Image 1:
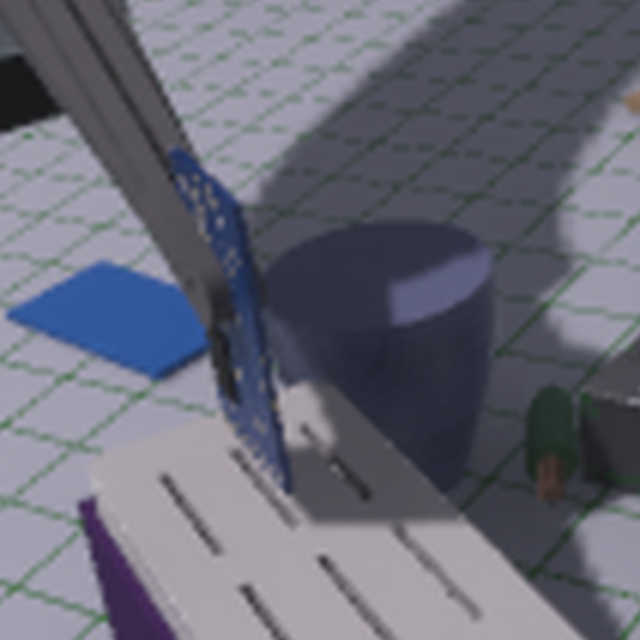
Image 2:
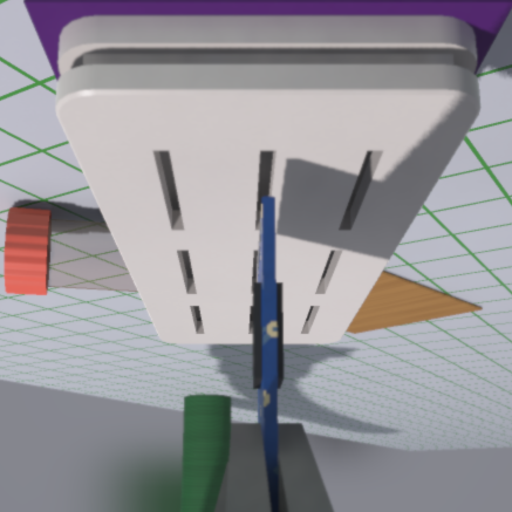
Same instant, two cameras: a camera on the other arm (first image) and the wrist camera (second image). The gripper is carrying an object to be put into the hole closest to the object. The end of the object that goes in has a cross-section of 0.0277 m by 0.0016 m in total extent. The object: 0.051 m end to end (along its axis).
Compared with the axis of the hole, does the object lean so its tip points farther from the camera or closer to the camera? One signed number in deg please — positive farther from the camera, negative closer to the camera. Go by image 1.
0.0
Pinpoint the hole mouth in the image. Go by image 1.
[263, 486]
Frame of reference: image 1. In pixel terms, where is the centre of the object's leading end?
[257, 457]
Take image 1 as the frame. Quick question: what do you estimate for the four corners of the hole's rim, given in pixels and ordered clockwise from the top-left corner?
[227, 451], [238, 447], [301, 524], [290, 528]
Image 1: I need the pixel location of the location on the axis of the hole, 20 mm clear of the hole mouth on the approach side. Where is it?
[244, 384]
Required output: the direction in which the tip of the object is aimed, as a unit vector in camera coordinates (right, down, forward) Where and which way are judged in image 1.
[0.16, 0.80, 0.58]
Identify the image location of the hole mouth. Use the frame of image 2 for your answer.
[264, 195]
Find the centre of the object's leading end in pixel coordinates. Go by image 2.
[264, 234]
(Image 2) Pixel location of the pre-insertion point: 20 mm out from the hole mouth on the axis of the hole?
[265, 333]
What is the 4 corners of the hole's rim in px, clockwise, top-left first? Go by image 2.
[260, 150], [276, 150], [267, 230], [255, 230]
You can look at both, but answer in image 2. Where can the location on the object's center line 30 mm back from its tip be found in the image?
[266, 451]
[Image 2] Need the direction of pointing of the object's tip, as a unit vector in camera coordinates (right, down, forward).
[0.00, -0.97, 0.24]
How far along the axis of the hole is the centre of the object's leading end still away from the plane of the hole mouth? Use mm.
6 mm
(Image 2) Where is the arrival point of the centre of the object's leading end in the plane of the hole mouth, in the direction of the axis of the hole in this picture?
[264, 195]
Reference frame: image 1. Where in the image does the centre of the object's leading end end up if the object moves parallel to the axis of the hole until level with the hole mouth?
[263, 486]
